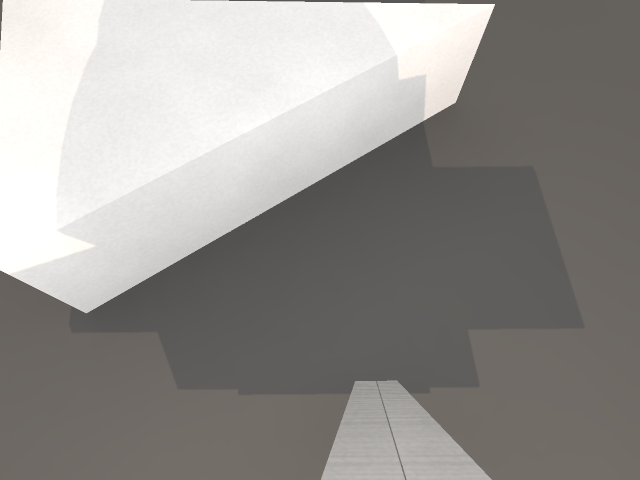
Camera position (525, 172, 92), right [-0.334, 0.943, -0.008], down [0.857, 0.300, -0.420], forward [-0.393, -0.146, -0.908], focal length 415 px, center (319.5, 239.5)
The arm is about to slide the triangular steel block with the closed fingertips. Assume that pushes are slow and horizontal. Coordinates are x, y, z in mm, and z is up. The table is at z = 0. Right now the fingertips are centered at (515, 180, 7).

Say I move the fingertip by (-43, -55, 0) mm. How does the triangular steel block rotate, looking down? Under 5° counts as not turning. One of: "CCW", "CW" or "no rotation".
no rotation
